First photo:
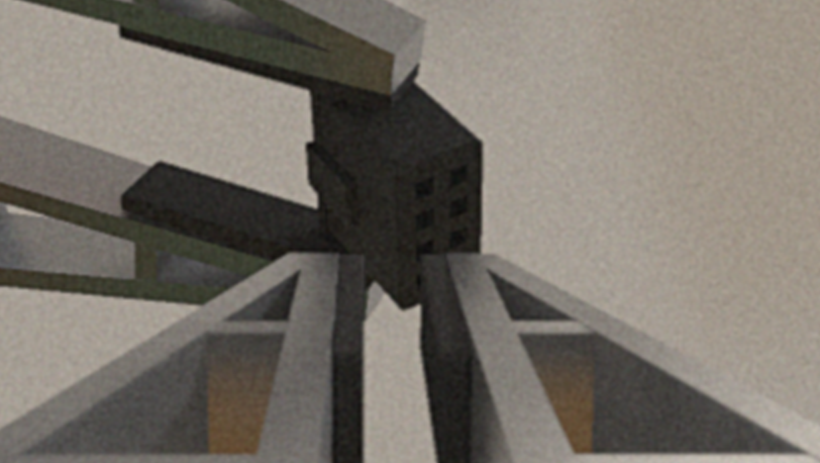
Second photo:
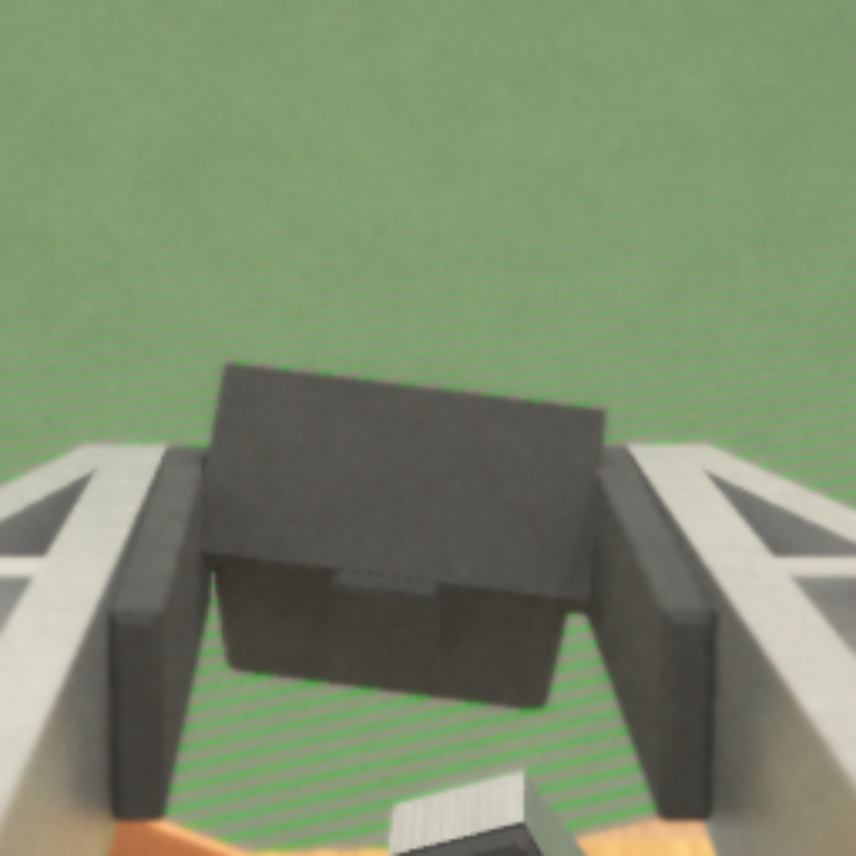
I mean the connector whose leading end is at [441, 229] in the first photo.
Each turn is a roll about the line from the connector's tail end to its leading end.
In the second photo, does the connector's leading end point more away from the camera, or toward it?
Away
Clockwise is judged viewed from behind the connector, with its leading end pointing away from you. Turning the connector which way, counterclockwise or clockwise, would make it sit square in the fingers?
Counterclockwise
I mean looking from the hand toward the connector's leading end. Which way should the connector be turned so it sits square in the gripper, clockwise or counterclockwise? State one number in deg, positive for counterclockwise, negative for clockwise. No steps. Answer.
8
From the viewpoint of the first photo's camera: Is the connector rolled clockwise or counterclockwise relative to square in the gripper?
Counterclockwise
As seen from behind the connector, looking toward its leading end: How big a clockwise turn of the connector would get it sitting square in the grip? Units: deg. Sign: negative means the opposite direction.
-8
